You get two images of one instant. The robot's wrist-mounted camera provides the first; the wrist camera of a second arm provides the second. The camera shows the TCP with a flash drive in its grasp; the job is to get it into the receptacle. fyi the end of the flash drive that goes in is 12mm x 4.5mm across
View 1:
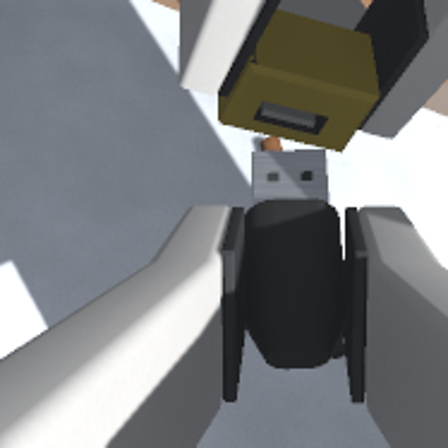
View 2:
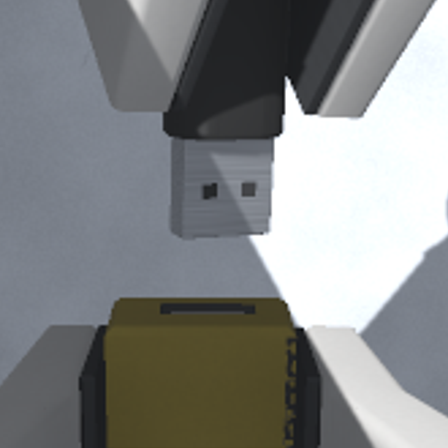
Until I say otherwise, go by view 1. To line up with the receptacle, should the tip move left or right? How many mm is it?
right, 1 mm
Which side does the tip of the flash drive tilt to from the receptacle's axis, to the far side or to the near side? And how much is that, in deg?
0°
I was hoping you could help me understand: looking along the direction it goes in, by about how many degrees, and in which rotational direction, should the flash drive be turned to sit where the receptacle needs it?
24° clockwise
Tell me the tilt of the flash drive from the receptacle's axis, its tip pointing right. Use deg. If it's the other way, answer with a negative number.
2
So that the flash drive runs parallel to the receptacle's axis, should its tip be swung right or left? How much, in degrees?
left, 2°
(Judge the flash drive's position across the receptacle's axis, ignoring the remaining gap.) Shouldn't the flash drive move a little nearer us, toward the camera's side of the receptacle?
No
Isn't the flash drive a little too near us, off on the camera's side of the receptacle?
Yes
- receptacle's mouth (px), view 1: (290, 118)
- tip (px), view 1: (288, 158)
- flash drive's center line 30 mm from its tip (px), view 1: (295, 316)
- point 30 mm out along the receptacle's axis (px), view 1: (303, 263)
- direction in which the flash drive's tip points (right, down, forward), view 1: [-0.01, -0.82, 0.58]
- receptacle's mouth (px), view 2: (207, 308)
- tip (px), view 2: (220, 233)
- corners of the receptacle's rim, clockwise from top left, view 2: (160, 303), (254, 303), (256, 314), (159, 313)
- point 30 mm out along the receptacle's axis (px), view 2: (209, 66)
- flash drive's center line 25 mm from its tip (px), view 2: (227, 22)
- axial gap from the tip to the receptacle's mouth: 10 mm
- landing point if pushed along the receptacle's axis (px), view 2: (219, 310)
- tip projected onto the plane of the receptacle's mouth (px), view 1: (284, 113)
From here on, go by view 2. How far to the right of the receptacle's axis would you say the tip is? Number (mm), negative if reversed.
1
